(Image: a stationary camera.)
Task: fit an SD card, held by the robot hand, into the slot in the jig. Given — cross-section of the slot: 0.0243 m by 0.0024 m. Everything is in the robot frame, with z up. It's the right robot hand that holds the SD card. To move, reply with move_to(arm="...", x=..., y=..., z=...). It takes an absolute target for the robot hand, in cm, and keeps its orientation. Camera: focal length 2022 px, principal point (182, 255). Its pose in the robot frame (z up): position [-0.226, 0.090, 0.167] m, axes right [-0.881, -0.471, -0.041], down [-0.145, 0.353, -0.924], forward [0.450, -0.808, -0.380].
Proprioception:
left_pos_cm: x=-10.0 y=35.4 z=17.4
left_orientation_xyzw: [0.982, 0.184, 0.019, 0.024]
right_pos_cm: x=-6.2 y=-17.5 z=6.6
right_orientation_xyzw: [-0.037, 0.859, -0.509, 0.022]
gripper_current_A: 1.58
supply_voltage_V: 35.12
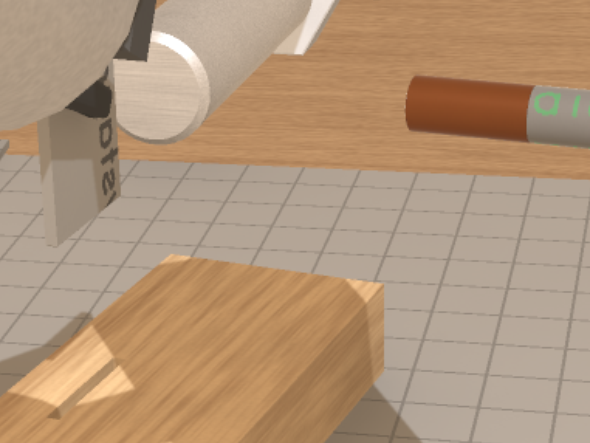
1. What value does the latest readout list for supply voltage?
35.12 V

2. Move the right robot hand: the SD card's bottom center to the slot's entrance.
move_to(arm="right", x=-6.2, y=-17.2, z=3.7)

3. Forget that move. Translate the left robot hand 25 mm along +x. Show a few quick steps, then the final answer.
Now at x=-10.0 y=35.4 z=17.4
Move by x=2.5 y=0.0 z=0.0
x: -10.0 + 2.5 = -7.5
y: 35.4 + 0.0 = 35.4
z: 17.4 + 0.0 = 17.4
Answer: move_to(arm="left", x=-7.5, y=35.4, z=17.4)
